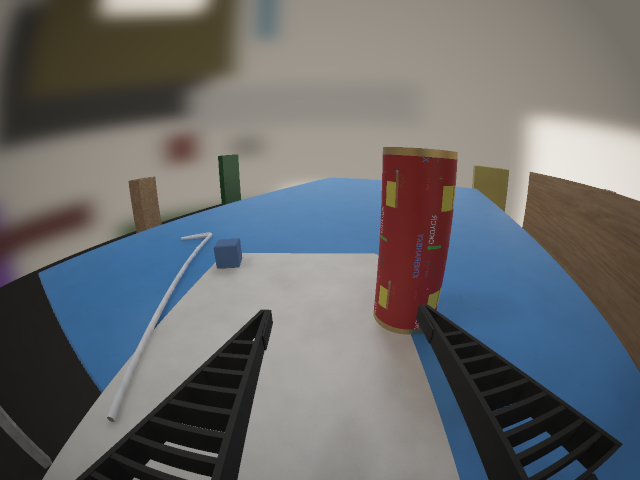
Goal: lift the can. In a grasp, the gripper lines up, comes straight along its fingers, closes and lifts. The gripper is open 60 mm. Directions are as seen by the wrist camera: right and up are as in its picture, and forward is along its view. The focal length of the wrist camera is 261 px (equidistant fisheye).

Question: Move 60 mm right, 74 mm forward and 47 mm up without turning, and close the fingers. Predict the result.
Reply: It's held firmly, and lifts cleanly.

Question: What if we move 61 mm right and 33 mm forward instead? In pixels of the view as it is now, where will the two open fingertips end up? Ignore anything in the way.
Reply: (397, 297) and (487, 289)

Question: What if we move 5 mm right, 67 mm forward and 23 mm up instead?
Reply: (297, 252) and (389, 250)

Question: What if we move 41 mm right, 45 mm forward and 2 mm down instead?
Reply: (357, 296) and (451, 290)

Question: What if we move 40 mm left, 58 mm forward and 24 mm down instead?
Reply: (229, 323) and (320, 325)

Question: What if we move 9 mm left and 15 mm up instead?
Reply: (248, 279) and (397, 277)

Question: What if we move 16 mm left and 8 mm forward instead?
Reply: (240, 309) and (376, 309)

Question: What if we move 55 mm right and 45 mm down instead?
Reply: (397, 403) and (500, 381)
